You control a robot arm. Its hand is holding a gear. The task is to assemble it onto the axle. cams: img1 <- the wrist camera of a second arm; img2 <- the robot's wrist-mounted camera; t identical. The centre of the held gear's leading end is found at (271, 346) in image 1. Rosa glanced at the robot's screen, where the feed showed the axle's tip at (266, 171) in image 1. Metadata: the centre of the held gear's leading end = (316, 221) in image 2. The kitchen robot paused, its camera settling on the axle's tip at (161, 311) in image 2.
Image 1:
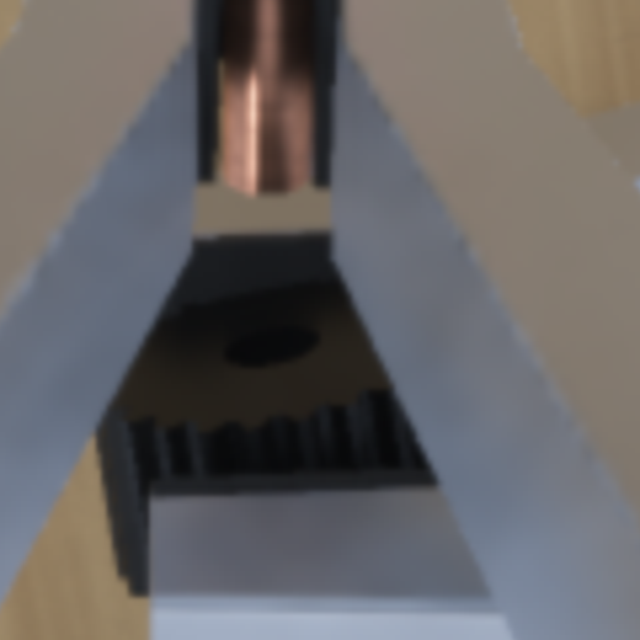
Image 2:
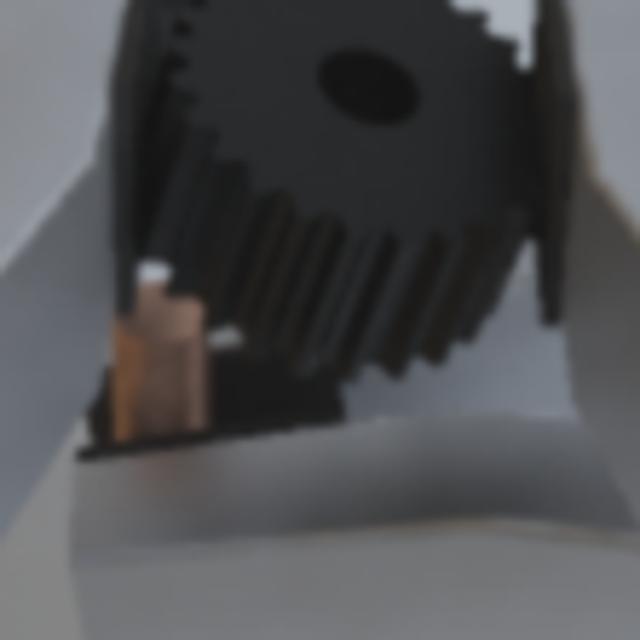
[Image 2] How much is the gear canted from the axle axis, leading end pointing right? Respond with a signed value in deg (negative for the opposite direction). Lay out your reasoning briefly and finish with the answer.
Leading end at (316, 221)
10 mm back along its center line: (357, 116)
If it were straight, that would be at (319, 95)
The difference has a component of 37.2 px right
At about 15.22 px/mm, that's 37.2 / 15.22 = 2.4 mm
Its rear end leans asin(2.4 / 10) = 14° that way, so its leading end points left
Answer: -14

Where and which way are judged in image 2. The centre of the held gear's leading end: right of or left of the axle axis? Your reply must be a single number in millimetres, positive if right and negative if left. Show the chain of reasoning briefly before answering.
Leading end at (316, 221), axle at (161, 311)
Gap along the axis ≈ 7.5 mm
Pushed straight on, it lands at (314, 311)
Its miss has a component of 153.4 px right
Scale that way ≈ 14.59 px/mm
Offset = 153.4 / 14.59 = 10.5 mm
Answer: +10.5

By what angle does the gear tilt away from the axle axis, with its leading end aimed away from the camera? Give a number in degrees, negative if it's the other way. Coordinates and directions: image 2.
+10
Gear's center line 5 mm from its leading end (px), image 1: (283, 417)
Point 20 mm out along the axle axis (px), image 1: (263, 407)
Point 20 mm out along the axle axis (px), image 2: (159, 61)
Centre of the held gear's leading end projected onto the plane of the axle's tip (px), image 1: (273, 251)

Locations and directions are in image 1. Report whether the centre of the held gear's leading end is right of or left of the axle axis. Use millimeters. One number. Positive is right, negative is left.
+0.5
